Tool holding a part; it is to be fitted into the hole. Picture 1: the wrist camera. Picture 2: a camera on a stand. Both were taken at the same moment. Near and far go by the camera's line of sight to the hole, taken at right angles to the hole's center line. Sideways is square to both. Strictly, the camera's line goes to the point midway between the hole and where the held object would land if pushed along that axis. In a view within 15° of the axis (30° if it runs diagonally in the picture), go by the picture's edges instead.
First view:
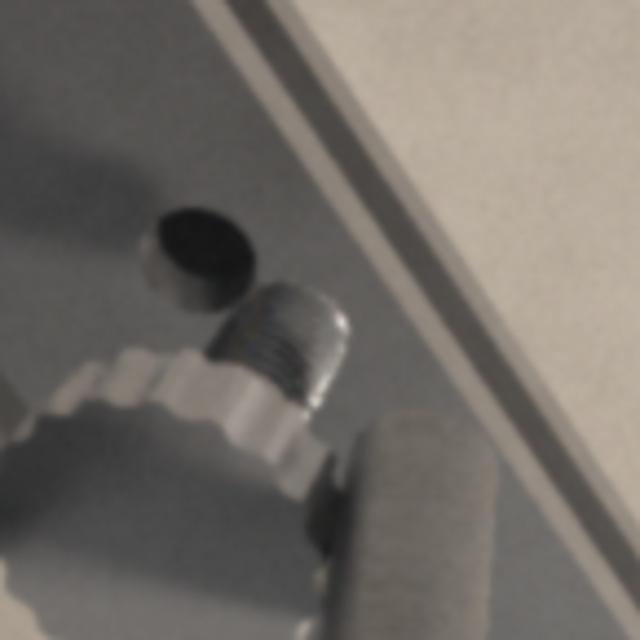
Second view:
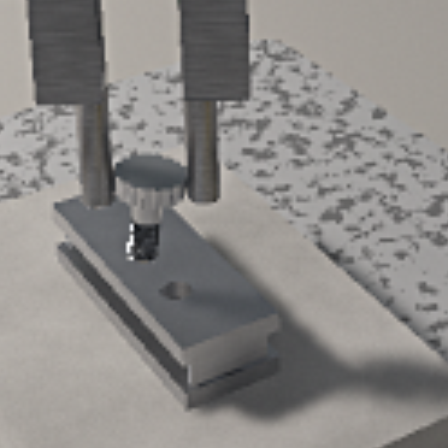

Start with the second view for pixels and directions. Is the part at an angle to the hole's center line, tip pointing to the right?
No
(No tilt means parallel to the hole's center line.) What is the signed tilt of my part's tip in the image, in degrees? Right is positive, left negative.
-9°
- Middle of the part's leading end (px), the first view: [292, 330]
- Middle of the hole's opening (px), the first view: [198, 261]
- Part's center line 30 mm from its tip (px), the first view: [164, 530]
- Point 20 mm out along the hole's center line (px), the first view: [152, 365]
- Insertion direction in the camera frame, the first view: [0.00, -0.46, 0.89]
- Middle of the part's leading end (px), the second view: [142, 255]
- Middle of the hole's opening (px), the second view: [176, 290]
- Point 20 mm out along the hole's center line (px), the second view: [173, 240]
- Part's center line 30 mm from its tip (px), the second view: [150, 178]
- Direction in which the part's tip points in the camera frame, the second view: [-0.16, 0.89, 0.43]
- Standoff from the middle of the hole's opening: 15 mm
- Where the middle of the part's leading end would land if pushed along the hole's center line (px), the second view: [145, 292]
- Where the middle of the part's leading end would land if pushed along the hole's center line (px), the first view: [315, 255]
